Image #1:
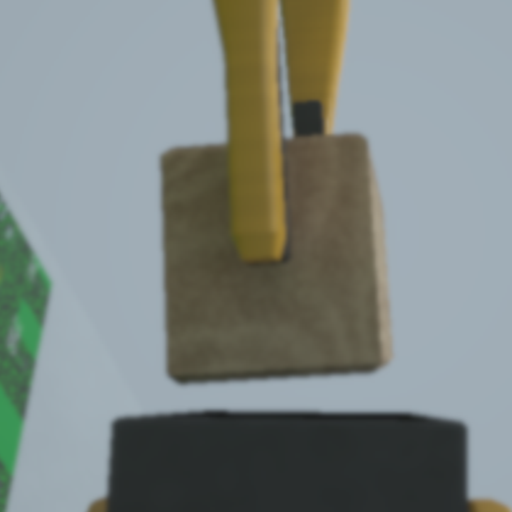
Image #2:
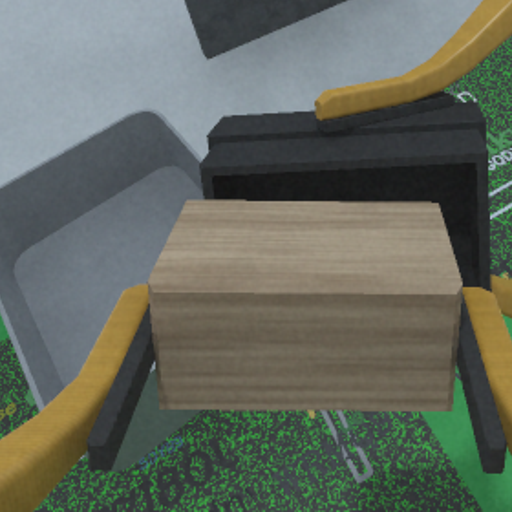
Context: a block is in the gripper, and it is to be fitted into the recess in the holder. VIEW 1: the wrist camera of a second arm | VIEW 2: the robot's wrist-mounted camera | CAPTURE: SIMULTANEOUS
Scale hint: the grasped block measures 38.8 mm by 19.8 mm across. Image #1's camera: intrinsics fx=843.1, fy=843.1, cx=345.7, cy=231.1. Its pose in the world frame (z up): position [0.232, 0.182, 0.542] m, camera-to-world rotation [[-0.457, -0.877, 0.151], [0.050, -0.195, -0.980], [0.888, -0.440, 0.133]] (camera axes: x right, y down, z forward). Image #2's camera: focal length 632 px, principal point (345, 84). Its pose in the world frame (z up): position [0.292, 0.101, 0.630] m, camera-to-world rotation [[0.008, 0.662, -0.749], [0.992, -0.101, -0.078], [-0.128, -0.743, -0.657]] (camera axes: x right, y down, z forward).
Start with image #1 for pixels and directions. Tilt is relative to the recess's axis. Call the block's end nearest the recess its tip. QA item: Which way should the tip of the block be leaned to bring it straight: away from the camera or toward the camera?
The tip should be leaned 3° toward the camera.

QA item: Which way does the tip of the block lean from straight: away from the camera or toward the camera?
The tip leans 3° away from the camera.

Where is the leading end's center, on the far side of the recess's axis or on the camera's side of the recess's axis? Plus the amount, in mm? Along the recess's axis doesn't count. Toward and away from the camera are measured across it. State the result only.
far side, 5.4 mm

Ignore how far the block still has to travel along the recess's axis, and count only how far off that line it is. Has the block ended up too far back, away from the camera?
Yes

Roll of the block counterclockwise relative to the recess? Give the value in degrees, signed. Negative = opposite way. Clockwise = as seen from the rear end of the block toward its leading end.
-5

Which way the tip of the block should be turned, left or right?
It should be turned to the left.

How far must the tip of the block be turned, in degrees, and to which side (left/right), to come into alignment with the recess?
4 degrees, left

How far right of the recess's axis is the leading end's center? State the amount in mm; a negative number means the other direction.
-0.1
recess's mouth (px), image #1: (302, 414)
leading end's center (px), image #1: (302, 373)
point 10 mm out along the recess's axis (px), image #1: (304, 319)
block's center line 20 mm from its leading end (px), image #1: (293, 200)
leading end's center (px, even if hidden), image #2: (313, 253)
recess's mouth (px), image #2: (347, 237)
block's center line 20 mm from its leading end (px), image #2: (306, 339)
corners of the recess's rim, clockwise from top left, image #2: (211, 176), (476, 162), (480, 297), (228, 306)
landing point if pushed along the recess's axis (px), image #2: (315, 240)
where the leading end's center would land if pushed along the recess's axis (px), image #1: (301, 413)
